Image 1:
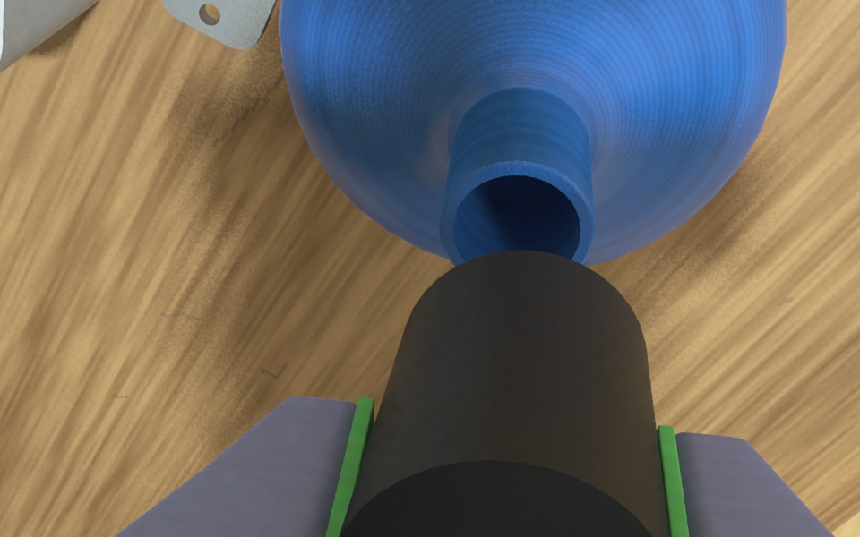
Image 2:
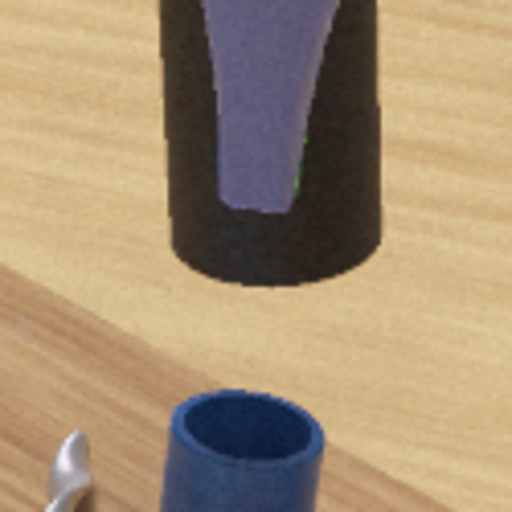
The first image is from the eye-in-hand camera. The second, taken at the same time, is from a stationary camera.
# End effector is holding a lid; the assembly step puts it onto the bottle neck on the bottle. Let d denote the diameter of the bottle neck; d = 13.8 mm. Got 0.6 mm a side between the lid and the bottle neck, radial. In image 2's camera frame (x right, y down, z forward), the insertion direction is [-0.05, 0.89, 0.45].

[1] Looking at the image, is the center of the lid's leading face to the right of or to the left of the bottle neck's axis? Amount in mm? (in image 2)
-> 0 mm
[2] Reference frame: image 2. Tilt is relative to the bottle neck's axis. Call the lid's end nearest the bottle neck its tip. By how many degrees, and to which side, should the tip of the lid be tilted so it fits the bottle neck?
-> 8.5° to the left
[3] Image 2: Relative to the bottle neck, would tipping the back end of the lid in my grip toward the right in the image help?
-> Yes
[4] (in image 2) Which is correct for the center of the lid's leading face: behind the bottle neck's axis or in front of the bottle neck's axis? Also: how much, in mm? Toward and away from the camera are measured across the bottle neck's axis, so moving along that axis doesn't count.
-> behind, 1 mm
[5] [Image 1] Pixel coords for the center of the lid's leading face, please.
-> (522, 360)
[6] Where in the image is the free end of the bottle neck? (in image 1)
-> (516, 231)
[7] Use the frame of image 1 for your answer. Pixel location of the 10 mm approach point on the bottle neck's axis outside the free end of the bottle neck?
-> (512, 295)
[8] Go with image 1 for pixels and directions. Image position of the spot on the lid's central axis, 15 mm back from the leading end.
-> (511, 480)
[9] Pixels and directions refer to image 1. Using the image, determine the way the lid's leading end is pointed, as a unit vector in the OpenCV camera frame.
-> [0.12, -0.41, 0.90]
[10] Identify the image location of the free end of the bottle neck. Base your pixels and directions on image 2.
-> (248, 427)
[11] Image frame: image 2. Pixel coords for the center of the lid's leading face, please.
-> (275, 239)
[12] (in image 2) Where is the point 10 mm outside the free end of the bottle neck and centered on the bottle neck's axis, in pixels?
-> (261, 328)
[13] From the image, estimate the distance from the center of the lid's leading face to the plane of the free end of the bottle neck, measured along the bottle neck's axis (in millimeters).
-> 18 mm
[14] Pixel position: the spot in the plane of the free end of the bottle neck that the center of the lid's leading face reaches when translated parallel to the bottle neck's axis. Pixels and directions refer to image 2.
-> (251, 421)
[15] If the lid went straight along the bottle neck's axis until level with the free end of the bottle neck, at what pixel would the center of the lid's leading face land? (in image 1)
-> (528, 233)
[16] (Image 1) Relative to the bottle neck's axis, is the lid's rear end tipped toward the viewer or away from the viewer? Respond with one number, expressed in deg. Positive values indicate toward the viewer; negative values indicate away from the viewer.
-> 8.5
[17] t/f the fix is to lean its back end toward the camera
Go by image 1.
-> false
